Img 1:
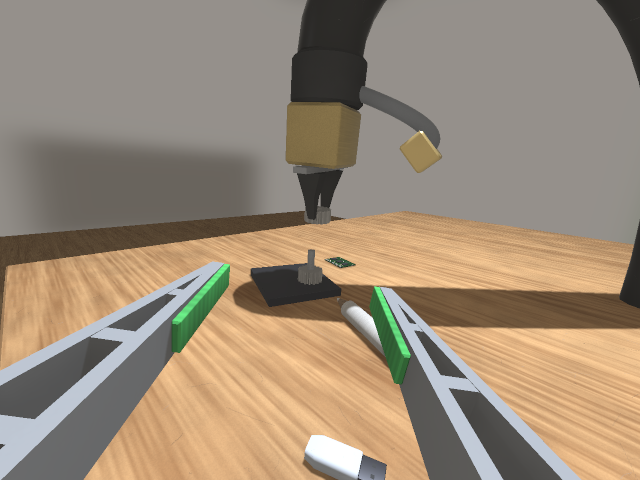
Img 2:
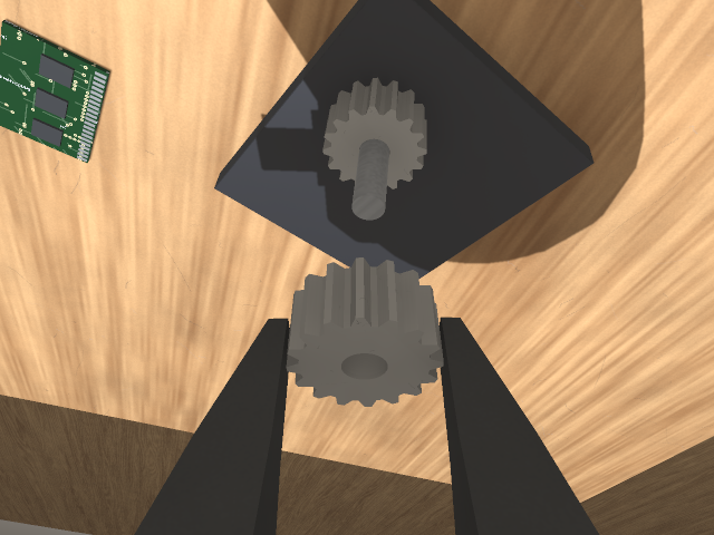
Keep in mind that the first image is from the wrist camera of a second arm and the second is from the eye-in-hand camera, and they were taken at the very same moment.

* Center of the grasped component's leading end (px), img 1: [317, 221]
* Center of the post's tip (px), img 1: [311, 250]
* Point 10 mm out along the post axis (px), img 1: [312, 242]
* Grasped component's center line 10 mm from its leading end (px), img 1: [317, 212]
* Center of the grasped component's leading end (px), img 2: [364, 308]
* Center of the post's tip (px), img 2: [368, 208]
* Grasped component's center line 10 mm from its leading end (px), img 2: [364, 346]
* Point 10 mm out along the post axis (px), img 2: [365, 234]
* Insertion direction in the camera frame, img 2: [0.09, -0.75, 0.65]
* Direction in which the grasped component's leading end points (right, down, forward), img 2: [0.00, -0.72, 0.69]
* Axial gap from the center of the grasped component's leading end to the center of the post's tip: 38 mm
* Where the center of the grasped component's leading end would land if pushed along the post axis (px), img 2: [375, 191]
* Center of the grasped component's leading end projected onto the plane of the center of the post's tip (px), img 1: [315, 251]
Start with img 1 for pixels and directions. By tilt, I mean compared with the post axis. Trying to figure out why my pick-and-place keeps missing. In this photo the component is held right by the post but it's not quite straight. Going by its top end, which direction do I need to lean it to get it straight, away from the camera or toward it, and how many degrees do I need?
Away from the camera, 5°
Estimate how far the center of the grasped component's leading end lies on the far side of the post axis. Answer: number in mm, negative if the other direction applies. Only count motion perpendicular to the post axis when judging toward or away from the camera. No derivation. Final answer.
-4
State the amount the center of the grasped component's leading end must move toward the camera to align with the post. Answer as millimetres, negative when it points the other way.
-4
